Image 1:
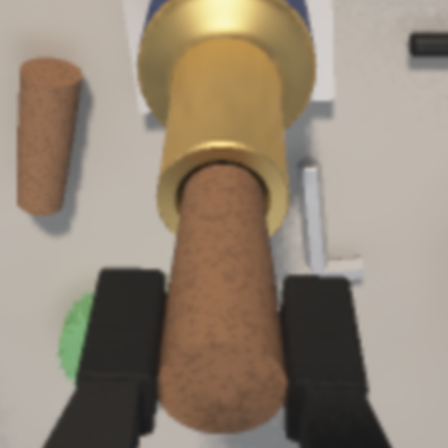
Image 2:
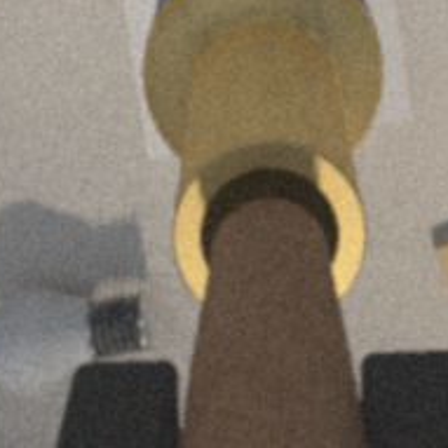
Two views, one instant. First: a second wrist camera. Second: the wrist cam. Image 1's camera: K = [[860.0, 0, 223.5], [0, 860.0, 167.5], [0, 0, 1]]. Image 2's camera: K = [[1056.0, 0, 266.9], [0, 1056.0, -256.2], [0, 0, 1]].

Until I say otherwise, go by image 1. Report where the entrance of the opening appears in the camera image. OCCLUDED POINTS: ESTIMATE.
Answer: (222, 201)
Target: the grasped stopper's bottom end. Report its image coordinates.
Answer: (222, 198)
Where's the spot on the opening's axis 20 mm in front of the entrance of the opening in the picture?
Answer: (220, 269)
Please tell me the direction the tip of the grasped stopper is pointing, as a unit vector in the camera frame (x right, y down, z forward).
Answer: [0.00, -0.53, 0.85]
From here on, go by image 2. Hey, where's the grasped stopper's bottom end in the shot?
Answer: (270, 255)
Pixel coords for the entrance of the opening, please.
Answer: (269, 236)
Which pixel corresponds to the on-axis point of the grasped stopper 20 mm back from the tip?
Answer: (271, 357)
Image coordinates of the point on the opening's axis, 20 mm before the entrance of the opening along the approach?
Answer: (273, 334)
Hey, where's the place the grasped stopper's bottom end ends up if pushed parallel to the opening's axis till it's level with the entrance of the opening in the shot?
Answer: (269, 249)
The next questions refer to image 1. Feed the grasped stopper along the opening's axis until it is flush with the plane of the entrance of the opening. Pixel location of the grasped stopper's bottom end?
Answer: (223, 193)
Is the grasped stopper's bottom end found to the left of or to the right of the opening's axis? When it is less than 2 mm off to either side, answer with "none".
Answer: none
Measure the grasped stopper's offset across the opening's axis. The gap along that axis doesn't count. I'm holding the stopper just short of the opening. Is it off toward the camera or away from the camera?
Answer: It's off toward the camera.
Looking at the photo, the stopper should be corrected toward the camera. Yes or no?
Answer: No
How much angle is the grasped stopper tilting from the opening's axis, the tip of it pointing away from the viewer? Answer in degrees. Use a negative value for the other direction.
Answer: -0.5
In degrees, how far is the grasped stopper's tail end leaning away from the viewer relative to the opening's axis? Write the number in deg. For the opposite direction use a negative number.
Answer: 0.5
